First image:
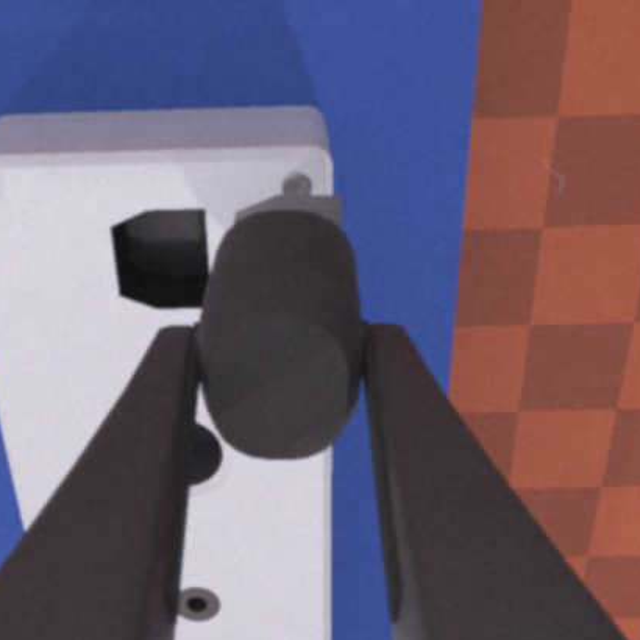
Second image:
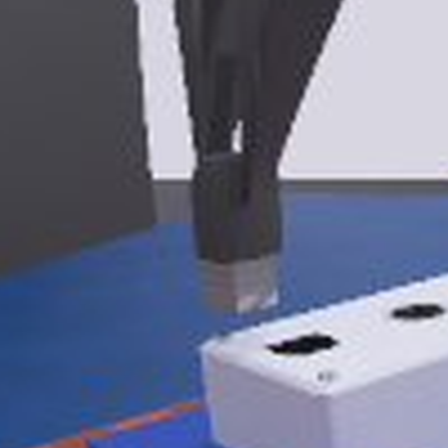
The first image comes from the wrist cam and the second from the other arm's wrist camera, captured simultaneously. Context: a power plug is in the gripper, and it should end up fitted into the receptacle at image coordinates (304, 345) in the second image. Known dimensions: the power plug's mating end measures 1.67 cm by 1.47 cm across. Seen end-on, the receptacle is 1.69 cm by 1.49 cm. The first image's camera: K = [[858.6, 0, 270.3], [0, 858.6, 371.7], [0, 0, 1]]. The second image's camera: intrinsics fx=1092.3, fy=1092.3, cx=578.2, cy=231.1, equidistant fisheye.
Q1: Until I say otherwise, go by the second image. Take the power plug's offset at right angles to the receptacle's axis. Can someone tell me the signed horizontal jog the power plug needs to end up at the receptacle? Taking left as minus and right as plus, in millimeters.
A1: +14 mm
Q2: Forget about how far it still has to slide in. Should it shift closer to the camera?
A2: Yes
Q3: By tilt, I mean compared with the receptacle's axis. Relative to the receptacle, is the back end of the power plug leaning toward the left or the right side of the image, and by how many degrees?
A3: Toward the right side, 2 degrees
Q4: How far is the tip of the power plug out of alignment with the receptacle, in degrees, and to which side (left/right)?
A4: 2 degrees, left
